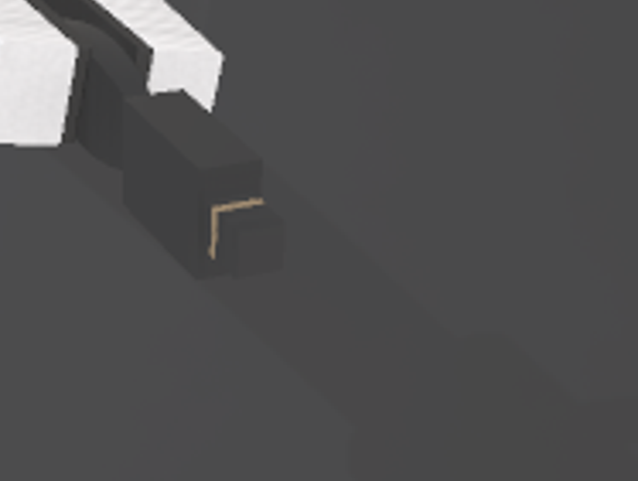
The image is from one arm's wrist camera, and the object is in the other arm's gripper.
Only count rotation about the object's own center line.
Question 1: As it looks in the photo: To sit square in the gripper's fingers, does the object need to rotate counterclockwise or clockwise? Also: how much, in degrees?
11° clockwise
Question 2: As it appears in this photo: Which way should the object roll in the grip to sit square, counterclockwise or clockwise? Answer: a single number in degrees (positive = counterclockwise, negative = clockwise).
-11
